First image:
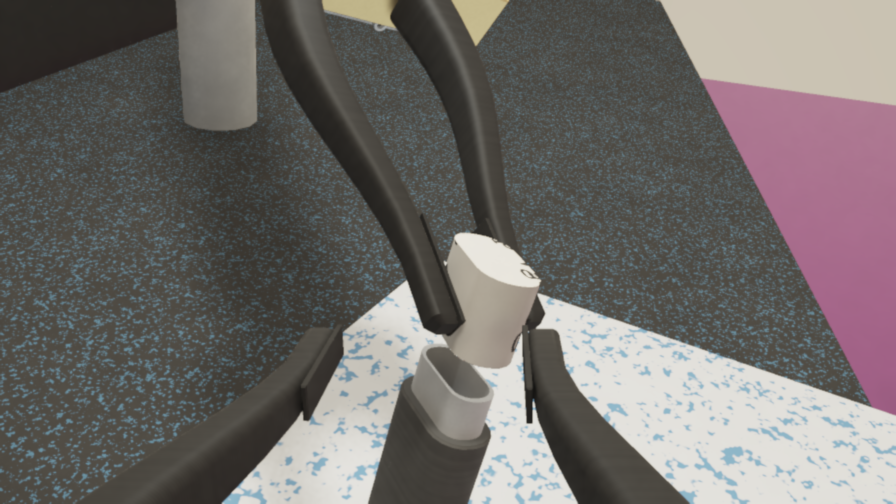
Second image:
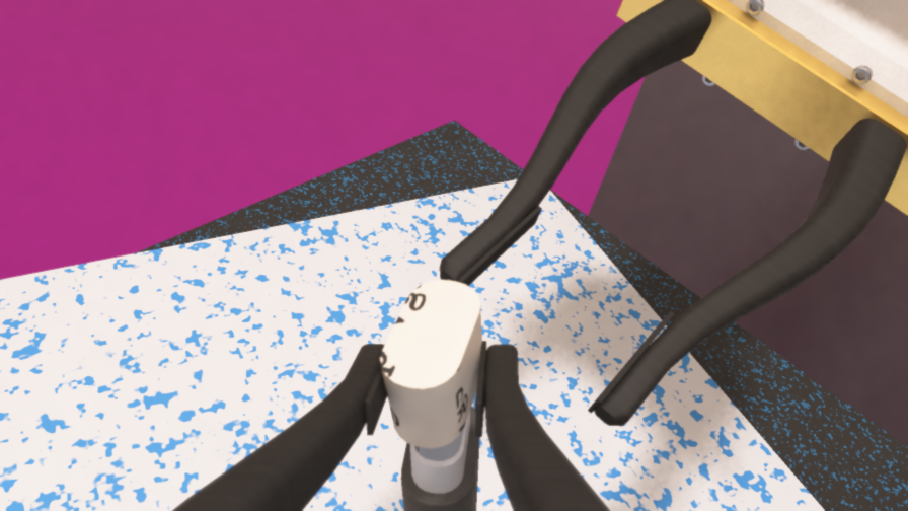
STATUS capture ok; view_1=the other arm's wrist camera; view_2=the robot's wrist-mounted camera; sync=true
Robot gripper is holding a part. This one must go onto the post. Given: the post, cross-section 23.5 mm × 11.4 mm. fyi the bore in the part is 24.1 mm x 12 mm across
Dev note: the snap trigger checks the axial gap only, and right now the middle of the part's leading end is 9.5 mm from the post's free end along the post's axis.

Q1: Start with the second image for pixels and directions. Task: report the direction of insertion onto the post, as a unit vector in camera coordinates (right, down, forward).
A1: [0.00, 0.74, 0.68]
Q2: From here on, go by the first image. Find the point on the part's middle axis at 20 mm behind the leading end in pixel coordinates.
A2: (496, 259)
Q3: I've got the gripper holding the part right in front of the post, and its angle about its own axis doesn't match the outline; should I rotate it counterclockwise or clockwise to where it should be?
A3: Rotate it 10° counterclockwise.
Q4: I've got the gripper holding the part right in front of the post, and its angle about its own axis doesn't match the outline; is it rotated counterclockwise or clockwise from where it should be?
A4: It's rotated 10° clockwise from where it should be.
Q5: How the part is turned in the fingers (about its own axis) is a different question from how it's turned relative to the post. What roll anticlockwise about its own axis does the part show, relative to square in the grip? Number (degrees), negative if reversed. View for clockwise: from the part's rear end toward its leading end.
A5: -14
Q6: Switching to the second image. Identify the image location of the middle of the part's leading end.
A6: (439, 392)
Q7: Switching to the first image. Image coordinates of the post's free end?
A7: (457, 371)
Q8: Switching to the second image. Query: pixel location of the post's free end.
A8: (441, 419)
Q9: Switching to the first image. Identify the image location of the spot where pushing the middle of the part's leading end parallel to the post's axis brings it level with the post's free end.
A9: (458, 371)
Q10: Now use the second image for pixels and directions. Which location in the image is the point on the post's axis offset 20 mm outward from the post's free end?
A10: (440, 361)
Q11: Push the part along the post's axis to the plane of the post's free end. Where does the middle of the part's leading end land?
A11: (440, 419)
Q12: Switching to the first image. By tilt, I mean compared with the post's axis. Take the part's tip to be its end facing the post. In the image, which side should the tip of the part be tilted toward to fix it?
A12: Right
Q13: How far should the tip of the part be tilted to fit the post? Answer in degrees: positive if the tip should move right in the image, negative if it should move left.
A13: +2°
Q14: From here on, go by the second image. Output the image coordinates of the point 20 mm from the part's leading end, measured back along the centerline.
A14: (432, 331)
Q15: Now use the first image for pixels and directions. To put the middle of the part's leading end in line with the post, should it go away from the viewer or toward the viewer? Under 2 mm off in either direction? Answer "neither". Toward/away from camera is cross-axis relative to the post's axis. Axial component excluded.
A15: neither
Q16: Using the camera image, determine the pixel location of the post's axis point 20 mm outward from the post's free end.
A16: (480, 297)
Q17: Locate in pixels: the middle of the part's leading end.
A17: (469, 337)
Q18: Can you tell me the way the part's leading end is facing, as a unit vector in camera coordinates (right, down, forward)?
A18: [-0.29, 0.90, 0.31]
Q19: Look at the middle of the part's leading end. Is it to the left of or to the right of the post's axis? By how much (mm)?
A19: right, 0.2 mm
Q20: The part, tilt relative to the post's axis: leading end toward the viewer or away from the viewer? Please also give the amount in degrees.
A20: toward, 3°
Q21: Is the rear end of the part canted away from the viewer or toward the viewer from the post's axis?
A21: away
